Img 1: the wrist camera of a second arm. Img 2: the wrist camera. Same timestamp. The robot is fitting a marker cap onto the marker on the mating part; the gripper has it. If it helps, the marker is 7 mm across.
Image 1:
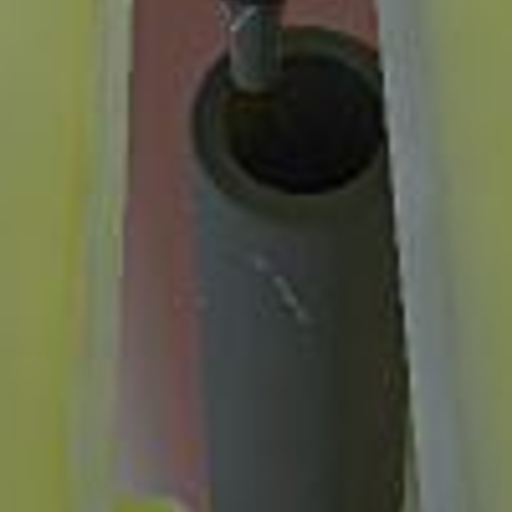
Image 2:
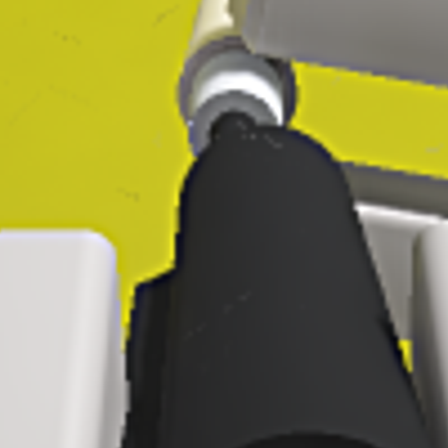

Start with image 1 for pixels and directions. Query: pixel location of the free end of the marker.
[255, 72]
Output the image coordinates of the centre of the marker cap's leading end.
[303, 121]
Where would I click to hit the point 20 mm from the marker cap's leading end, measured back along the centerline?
[305, 350]
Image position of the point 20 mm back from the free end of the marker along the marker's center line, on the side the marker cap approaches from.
[261, 294]
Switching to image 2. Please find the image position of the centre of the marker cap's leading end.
[264, 208]
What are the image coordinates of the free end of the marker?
[232, 167]
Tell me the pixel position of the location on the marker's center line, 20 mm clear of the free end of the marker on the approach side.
[227, 248]
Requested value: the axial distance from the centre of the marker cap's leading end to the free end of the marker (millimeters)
0
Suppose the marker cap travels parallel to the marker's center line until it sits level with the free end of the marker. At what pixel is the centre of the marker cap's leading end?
[264, 207]
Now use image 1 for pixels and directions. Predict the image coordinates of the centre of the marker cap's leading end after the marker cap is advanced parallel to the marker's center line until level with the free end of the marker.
[303, 118]
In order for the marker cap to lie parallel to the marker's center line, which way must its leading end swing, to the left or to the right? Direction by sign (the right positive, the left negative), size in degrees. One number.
0
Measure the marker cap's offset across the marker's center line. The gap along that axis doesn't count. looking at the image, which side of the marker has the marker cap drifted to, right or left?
right
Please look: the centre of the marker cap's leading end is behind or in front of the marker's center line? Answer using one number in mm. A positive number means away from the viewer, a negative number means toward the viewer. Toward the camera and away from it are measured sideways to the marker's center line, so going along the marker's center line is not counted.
-2
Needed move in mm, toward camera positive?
-2 mm
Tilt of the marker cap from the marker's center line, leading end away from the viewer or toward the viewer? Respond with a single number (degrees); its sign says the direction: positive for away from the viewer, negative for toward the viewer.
1
